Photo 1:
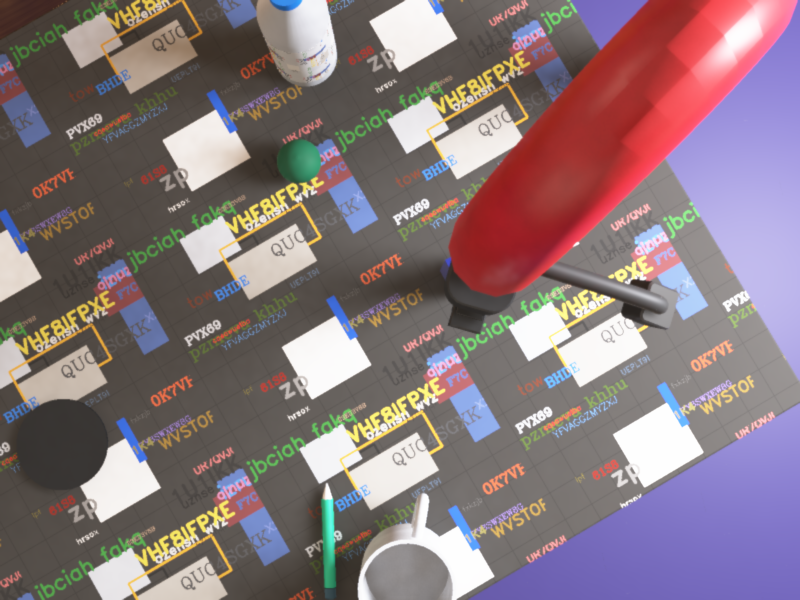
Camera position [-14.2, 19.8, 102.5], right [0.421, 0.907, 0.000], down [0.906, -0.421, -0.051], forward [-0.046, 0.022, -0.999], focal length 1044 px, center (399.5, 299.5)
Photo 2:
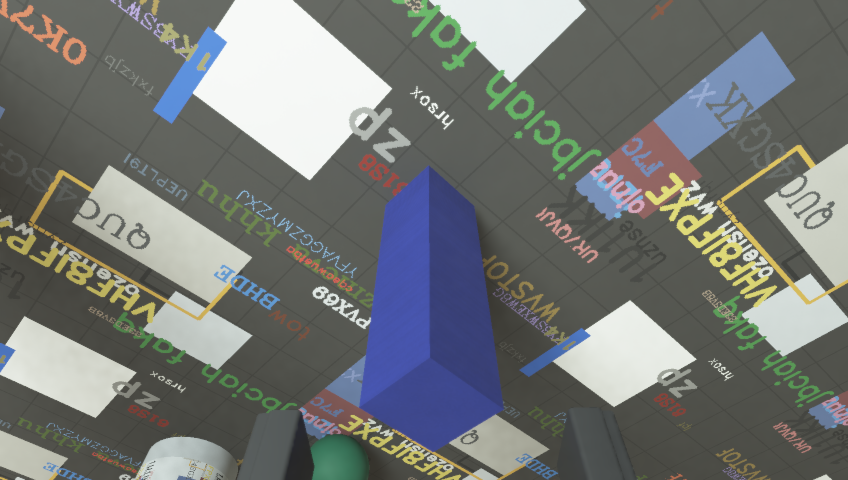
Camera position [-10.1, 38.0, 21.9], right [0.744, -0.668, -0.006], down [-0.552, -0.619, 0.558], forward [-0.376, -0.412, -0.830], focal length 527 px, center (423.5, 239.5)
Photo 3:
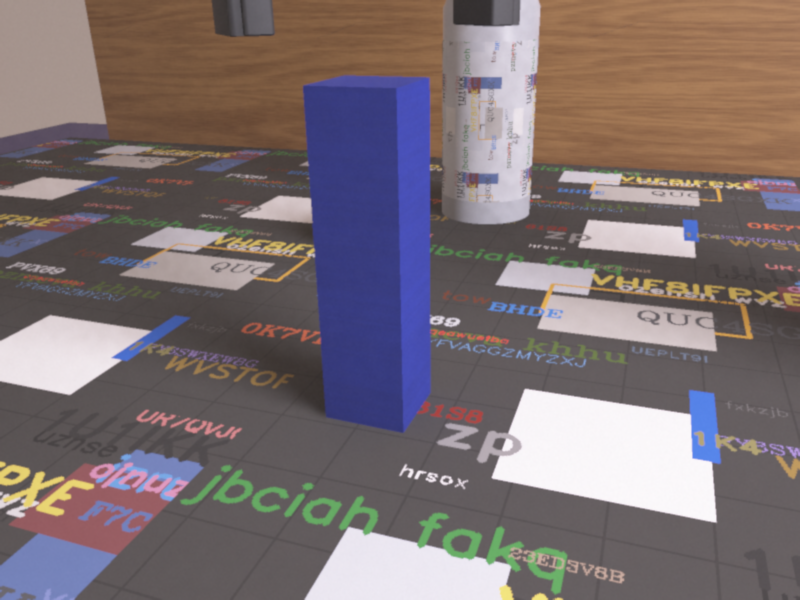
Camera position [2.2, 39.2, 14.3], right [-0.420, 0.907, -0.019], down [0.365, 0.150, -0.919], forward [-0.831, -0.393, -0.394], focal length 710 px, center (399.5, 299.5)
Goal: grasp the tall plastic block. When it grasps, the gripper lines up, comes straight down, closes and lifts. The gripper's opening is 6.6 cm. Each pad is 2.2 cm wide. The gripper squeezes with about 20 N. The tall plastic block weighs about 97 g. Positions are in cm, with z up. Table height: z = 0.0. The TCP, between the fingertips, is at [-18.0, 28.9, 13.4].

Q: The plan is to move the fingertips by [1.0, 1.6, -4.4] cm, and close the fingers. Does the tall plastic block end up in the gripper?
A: No
